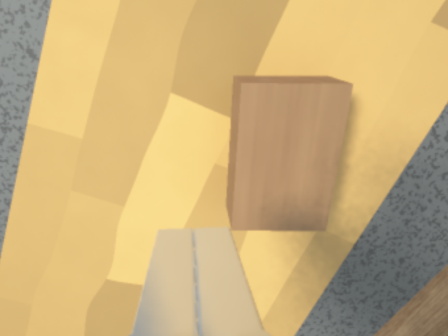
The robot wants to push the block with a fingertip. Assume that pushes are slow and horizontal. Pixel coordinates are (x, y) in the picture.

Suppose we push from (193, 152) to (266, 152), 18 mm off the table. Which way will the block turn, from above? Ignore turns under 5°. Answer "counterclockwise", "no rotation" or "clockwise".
no rotation
